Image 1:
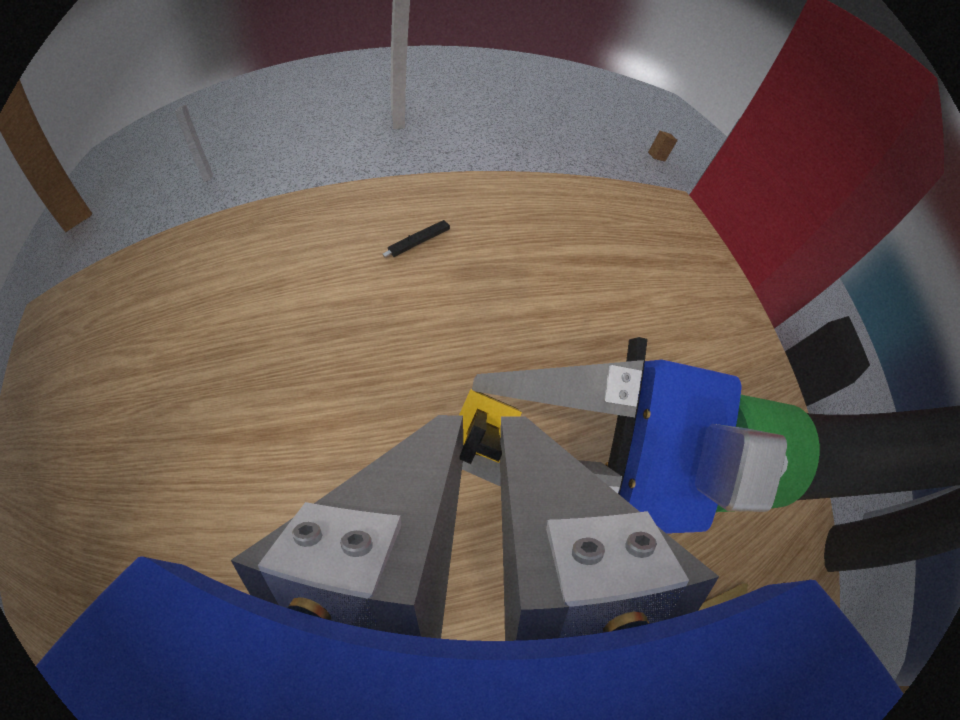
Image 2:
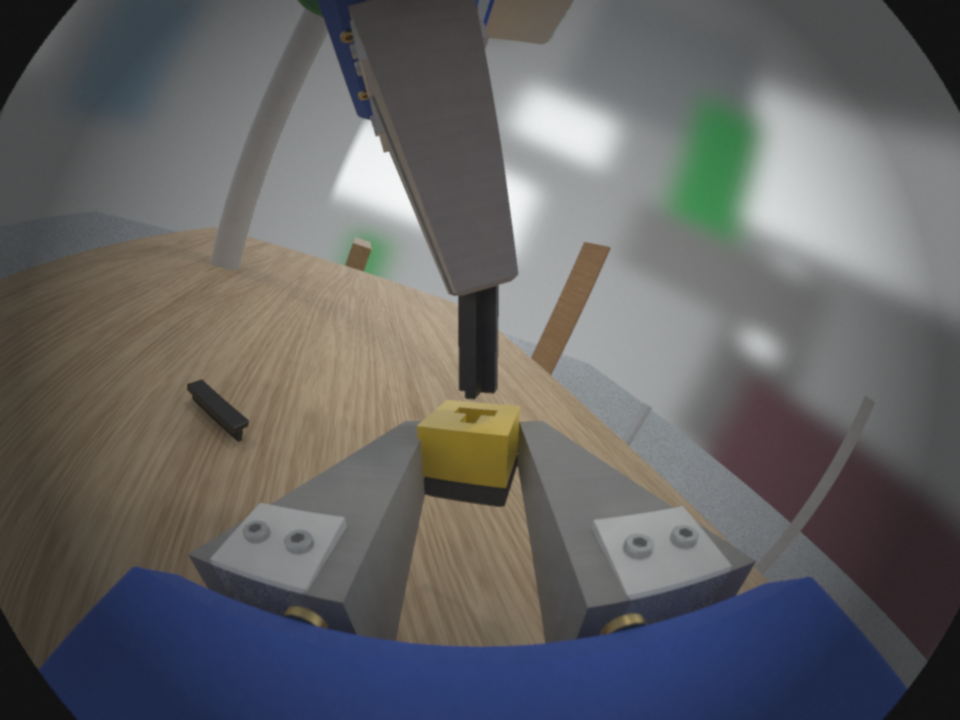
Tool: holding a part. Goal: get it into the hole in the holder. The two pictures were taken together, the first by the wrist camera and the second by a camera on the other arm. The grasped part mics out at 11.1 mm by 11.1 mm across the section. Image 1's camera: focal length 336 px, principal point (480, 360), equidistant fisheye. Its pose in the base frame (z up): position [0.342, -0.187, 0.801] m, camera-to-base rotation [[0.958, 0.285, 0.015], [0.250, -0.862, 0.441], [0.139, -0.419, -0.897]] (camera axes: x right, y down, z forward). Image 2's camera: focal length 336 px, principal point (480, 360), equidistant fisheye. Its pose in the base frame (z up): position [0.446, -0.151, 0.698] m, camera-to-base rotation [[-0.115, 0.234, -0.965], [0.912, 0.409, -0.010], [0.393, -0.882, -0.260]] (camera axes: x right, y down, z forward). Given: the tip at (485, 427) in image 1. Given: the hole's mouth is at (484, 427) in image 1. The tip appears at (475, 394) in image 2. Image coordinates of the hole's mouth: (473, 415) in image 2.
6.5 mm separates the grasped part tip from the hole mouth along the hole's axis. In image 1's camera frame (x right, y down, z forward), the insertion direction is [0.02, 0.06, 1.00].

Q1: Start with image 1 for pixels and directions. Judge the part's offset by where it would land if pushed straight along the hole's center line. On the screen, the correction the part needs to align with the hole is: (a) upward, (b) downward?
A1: (b) downward
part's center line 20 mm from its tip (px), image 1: (484, 435)
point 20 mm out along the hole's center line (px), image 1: (484, 434)
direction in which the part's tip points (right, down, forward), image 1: [0.03, 0.06, 1.00]
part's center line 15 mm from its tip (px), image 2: (475, 343)
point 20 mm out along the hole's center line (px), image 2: (473, 348)
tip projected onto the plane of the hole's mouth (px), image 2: (475, 415)
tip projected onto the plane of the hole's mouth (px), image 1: (485, 425)
